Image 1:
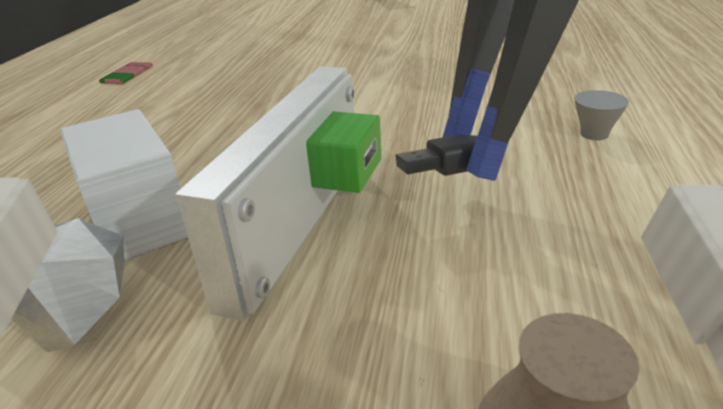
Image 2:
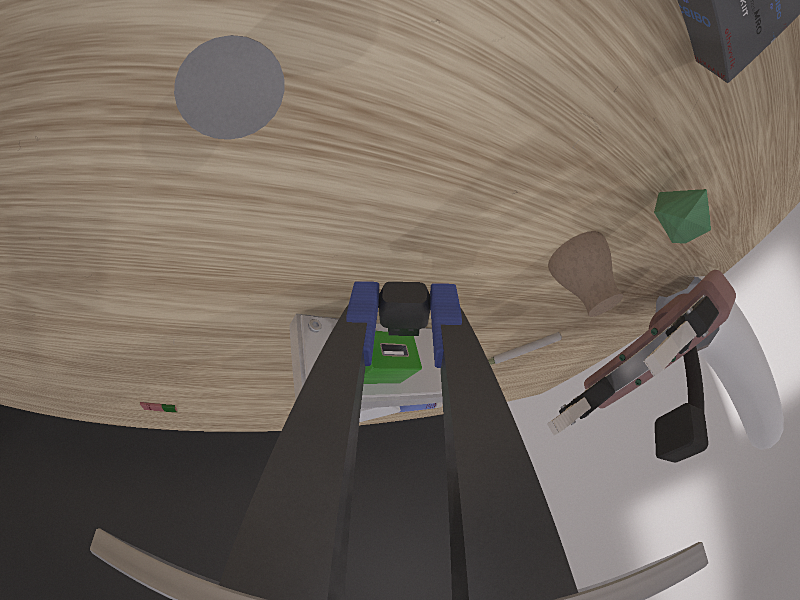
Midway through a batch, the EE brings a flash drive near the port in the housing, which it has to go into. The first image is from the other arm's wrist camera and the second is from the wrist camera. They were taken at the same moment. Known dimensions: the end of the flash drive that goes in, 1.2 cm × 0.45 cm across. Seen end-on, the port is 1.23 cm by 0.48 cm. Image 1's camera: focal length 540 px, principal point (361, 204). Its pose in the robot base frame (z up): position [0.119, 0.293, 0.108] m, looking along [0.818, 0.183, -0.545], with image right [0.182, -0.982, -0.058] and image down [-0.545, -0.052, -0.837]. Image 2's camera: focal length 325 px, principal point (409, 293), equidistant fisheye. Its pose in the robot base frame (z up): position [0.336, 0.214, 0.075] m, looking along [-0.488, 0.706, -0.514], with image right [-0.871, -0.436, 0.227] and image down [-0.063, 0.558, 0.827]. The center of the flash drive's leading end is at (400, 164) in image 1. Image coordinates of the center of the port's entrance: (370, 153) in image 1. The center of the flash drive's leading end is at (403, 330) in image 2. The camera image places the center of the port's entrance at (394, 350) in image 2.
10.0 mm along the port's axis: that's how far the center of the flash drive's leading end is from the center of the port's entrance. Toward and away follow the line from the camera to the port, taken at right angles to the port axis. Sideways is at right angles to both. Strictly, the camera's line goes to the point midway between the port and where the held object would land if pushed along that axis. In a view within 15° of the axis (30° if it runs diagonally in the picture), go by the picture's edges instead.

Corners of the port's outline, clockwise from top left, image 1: (375, 138), (376, 151), (365, 168), (364, 155)
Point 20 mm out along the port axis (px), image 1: (429, 159)
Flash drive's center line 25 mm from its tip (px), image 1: (471, 151)
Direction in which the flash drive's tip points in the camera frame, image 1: [-0.97, 0.19, -0.18]
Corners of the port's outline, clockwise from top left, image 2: (381, 344), (405, 345), (408, 355), (383, 354)
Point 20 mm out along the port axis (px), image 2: (422, 327)
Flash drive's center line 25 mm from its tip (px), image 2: (404, 298)
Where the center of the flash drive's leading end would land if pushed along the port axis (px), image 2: (390, 342)
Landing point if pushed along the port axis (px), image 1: (371, 161)
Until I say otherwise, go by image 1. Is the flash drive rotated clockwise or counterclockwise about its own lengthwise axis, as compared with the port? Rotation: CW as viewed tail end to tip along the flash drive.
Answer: Clockwise
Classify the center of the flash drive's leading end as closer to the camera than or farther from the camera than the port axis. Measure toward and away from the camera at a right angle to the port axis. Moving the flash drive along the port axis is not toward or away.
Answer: Farther
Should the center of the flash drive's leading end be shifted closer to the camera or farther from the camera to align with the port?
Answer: Closer
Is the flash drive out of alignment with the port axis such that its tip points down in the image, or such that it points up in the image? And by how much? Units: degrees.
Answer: Down, 16°
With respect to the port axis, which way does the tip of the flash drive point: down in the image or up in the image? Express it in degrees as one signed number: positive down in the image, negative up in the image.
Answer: 16
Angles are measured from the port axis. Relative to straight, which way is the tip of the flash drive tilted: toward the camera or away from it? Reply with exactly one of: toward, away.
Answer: toward
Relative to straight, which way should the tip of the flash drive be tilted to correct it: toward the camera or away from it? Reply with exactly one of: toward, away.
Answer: away
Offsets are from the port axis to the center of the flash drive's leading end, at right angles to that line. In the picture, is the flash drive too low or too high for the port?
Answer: It's too low in the picture.
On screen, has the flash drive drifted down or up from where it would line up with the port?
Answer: Down
